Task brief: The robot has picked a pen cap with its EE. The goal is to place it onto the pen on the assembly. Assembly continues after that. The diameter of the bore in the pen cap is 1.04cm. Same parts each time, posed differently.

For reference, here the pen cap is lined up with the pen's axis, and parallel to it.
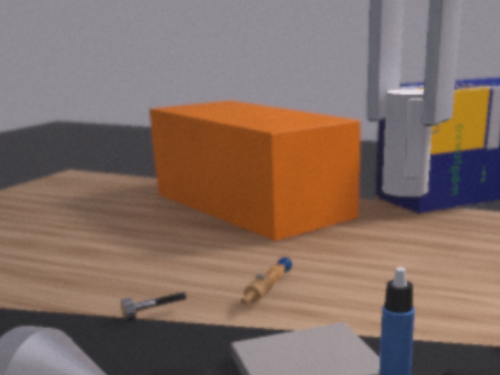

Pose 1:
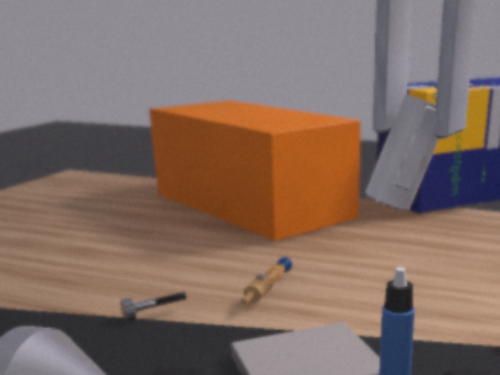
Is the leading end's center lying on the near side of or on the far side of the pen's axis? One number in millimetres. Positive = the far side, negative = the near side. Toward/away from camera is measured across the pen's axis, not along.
-12.6
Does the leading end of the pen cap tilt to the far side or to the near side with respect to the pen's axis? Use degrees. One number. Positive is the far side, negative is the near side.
-8.4
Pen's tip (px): [400, 269]

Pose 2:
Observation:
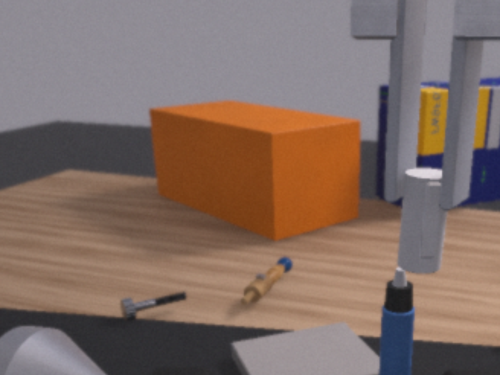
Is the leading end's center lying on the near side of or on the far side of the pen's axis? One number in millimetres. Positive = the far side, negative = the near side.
-5.2
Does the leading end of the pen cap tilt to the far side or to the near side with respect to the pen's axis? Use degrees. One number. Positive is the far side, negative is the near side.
-0.6
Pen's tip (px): [400, 269]

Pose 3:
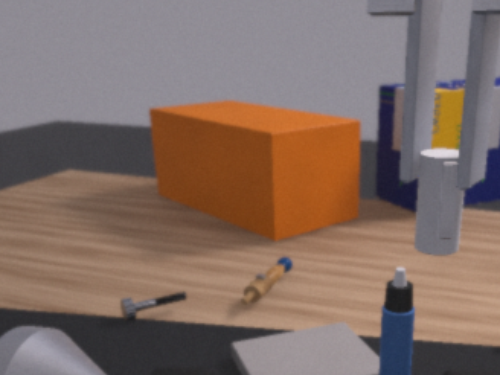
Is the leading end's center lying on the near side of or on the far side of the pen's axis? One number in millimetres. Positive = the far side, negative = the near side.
-3.8
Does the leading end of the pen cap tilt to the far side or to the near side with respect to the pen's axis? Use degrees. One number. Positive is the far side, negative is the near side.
0.0
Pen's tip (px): [400, 269]

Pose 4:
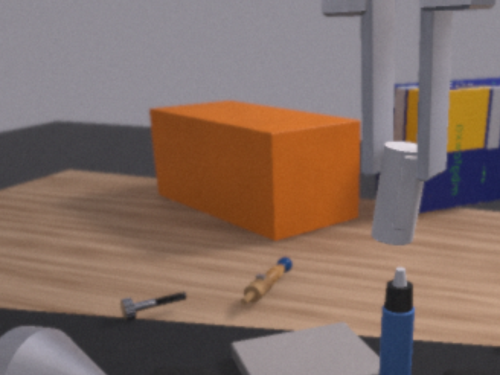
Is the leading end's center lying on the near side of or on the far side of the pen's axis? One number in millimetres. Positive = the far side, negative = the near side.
1.6
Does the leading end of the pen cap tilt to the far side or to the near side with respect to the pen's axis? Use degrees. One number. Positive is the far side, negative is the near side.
1.0
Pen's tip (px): [400, 269]

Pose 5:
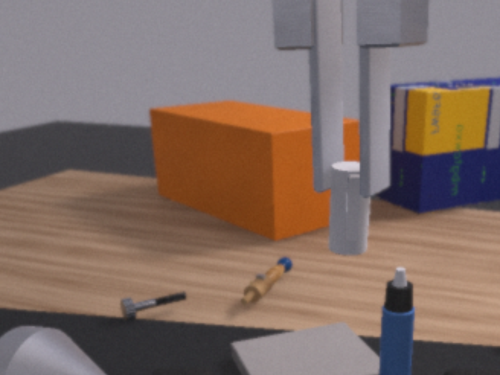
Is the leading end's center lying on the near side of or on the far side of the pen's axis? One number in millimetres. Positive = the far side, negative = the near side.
17.1
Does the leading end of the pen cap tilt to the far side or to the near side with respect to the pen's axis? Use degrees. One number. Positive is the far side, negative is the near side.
1.0
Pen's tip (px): [400, 269]
